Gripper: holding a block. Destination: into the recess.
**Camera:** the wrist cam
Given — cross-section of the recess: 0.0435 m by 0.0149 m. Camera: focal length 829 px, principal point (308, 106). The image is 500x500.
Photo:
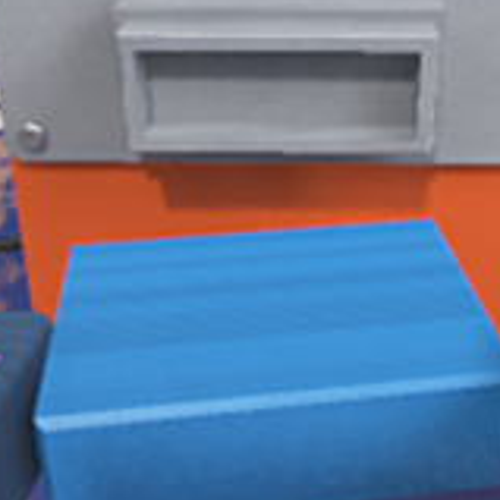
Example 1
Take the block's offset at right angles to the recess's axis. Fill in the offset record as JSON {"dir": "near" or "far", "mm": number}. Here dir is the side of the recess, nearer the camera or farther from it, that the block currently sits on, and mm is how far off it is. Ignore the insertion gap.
{"dir": "far", "mm": 10.2}
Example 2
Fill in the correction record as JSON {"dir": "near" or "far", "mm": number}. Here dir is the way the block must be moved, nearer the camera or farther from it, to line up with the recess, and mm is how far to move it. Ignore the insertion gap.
{"dir": "near", "mm": 10.2}
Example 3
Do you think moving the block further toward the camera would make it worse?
No
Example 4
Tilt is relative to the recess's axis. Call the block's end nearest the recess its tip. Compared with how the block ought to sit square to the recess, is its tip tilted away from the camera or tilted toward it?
Away from the camera
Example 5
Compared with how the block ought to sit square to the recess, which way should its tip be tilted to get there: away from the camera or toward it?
Toward it
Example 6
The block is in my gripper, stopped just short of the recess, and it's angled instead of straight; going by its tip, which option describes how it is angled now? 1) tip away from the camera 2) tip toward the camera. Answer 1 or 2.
1
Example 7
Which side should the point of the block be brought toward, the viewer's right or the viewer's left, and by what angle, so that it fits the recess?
The viewer's right, 9°
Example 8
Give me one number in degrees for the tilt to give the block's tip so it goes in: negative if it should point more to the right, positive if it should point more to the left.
-9°
